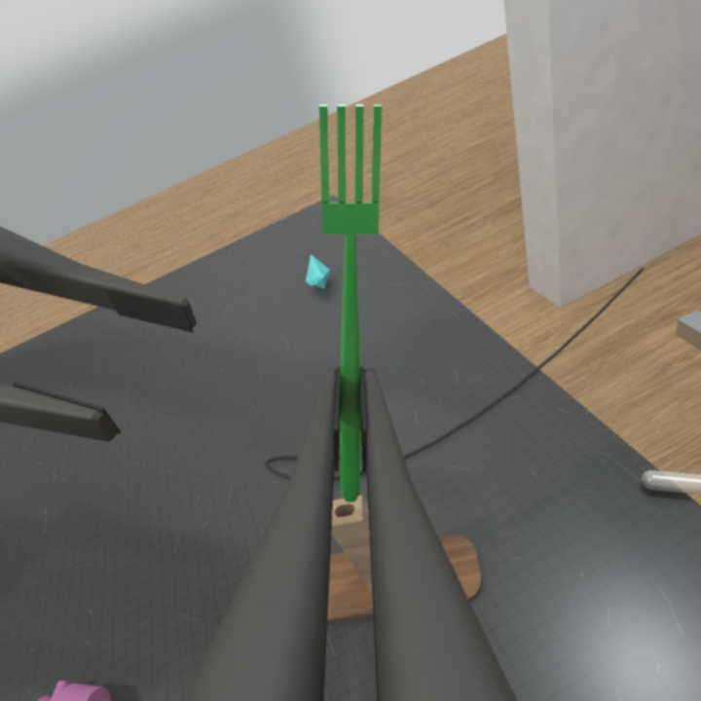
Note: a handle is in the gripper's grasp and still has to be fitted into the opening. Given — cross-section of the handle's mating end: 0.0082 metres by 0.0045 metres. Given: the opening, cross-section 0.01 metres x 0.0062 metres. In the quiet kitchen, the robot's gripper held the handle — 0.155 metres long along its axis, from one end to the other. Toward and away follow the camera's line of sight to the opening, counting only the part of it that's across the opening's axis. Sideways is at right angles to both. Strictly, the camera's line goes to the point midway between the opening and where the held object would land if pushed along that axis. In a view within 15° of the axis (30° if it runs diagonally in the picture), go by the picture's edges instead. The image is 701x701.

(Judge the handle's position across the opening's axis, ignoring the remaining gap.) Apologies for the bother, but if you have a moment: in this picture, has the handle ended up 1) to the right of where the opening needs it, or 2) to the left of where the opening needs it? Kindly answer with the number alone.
1
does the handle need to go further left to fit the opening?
yes
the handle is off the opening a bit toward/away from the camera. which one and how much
toward, 5.4 mm
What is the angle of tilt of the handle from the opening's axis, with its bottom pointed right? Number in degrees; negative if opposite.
-22
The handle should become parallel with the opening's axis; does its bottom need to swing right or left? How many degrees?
22 degrees right
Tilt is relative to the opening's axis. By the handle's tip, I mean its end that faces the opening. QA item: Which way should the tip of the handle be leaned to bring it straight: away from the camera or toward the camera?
The tip should be leaned 5° away from the camera.
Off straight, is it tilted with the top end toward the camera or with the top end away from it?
Top away
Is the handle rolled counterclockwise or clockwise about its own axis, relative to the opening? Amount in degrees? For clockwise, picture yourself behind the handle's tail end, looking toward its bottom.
1 degree counterclockwise
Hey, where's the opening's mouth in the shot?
[344, 510]
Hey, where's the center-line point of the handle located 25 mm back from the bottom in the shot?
[350, 455]
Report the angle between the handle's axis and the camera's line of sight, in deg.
46
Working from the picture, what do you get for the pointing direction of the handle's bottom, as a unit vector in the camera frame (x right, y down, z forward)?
[0.00, 0.89, 0.45]
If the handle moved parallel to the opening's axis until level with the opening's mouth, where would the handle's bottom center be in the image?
[358, 513]
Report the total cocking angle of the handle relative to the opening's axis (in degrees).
22
